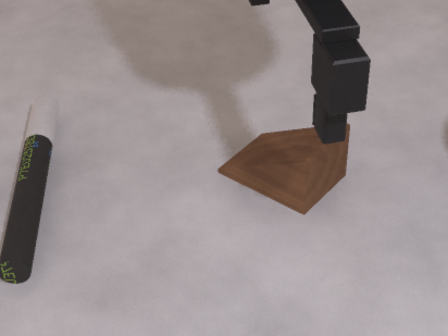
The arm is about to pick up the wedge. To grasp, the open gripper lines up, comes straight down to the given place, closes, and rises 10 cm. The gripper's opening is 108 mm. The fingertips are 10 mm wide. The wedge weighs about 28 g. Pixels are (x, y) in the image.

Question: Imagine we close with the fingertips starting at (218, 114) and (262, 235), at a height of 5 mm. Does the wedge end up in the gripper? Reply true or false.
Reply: false
